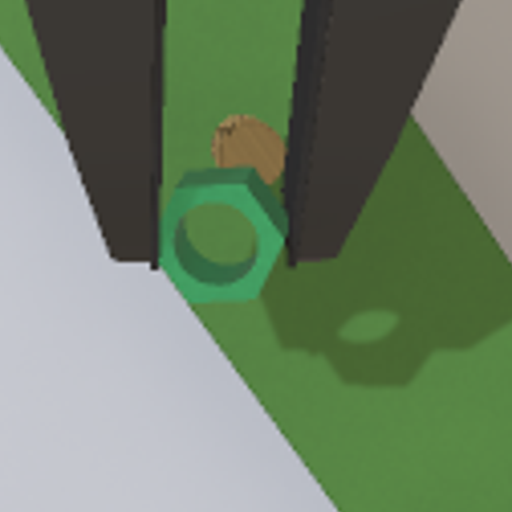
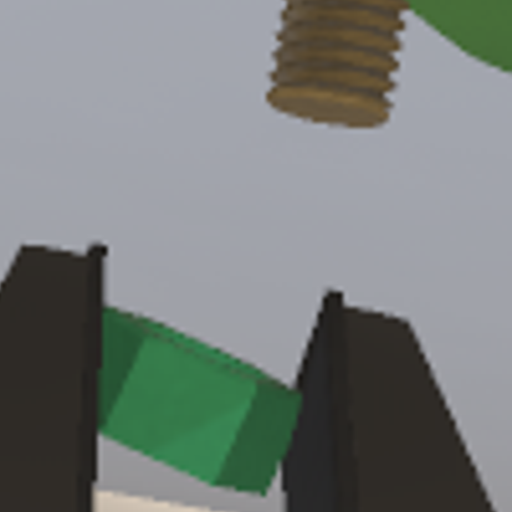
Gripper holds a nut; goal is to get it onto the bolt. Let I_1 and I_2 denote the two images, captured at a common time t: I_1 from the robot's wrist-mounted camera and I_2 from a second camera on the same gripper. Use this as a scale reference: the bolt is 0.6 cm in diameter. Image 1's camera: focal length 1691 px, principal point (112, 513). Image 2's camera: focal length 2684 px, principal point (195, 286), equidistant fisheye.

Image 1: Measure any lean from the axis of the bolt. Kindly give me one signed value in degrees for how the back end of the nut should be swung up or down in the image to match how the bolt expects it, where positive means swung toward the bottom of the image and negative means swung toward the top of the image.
-12°
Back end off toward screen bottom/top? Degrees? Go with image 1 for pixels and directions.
Toward screen bottom, 12°
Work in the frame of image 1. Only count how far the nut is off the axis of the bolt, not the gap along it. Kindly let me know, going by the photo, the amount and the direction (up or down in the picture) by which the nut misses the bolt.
Down, 5 mm
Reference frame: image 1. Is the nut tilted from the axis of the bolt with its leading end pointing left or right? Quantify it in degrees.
Right, 13 degrees
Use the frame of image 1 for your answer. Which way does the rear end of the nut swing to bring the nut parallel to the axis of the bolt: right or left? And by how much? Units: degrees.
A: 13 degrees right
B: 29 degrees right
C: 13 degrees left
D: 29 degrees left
A
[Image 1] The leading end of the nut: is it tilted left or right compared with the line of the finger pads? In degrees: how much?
Right, 13 degrees
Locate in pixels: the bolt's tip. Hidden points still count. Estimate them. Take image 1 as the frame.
(253, 156)
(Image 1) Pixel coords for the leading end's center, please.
(226, 224)
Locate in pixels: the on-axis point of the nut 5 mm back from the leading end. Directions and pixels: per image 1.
(216, 244)
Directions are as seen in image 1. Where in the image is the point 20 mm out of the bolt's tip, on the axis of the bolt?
(273, 175)
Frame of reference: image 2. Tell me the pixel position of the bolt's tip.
(327, 112)
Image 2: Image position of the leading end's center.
(203, 349)
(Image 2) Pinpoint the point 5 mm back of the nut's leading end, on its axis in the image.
(159, 446)
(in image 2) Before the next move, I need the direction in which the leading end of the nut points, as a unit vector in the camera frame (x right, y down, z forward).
[0.41, -0.91, -0.05]
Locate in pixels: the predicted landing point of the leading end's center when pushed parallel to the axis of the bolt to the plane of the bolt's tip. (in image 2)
(244, 115)
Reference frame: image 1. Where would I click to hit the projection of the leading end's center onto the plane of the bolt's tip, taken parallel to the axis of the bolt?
(218, 210)
